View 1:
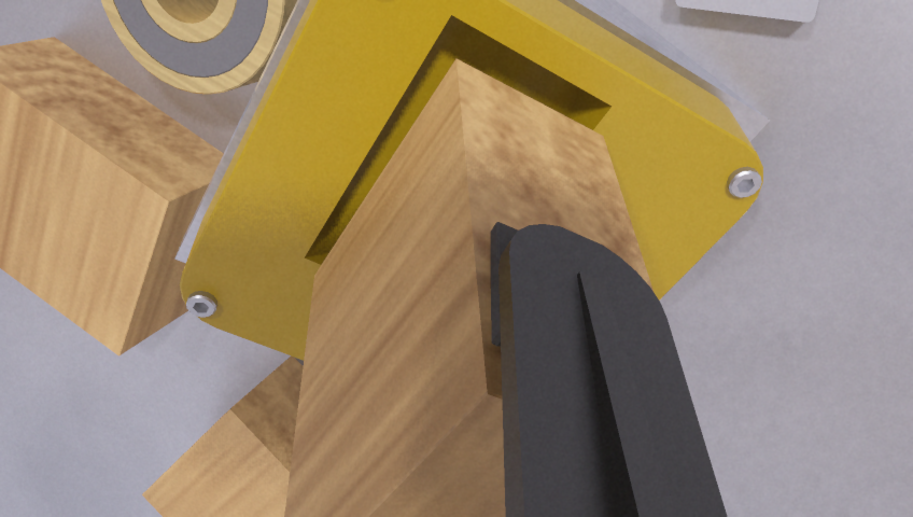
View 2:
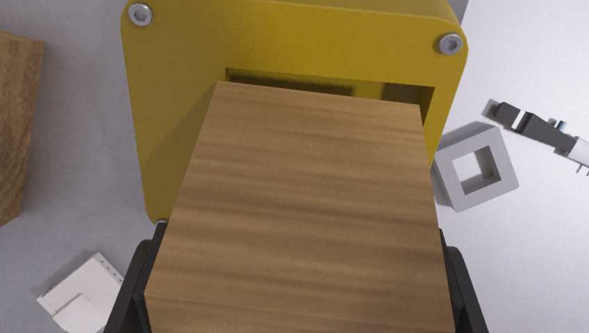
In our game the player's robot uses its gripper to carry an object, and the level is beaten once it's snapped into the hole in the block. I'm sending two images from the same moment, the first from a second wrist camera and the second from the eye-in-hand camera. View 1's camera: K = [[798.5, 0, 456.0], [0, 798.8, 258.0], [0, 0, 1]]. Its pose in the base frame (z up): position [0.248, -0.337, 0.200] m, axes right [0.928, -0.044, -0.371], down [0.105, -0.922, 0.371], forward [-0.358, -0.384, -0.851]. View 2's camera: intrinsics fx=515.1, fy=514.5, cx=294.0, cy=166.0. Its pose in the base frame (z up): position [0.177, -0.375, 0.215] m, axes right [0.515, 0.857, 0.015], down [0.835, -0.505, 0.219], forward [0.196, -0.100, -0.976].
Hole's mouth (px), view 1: [448, 186]
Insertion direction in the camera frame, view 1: [-0.03, -0.62, 0.78]
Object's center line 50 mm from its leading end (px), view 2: [296, 303]
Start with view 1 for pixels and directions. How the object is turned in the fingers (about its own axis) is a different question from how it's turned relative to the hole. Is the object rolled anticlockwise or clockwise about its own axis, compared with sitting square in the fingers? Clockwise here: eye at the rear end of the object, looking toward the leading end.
Clockwise
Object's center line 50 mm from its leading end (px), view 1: [465, 470]
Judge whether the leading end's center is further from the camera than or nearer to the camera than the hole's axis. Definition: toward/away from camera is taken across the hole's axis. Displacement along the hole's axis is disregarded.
Further
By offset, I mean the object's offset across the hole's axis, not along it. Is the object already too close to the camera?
No
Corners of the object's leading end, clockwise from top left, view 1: [456, 57], [603, 135], [444, 323], [314, 274]
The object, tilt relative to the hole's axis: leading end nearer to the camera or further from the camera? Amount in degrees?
Nearer, 4°
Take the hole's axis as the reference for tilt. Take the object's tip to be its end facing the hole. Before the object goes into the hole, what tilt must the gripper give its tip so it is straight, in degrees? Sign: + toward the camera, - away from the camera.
-4°
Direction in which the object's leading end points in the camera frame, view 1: [-0.05, -0.67, 0.74]
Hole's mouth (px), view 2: [323, 126]
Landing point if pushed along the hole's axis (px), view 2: [312, 130]
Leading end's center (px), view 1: [449, 209]
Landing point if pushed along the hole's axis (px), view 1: [449, 202]
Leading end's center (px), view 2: [312, 135]
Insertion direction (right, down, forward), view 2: [0.03, -0.65, 0.76]
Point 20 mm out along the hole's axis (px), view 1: [451, 262]
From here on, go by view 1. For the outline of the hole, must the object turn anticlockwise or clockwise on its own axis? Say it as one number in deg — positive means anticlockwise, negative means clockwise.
0
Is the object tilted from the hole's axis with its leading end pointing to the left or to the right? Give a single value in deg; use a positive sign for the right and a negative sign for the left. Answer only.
-1
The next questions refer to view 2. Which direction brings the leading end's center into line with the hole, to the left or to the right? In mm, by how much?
Right, 3 mm
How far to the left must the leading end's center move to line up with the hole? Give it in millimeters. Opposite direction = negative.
-3
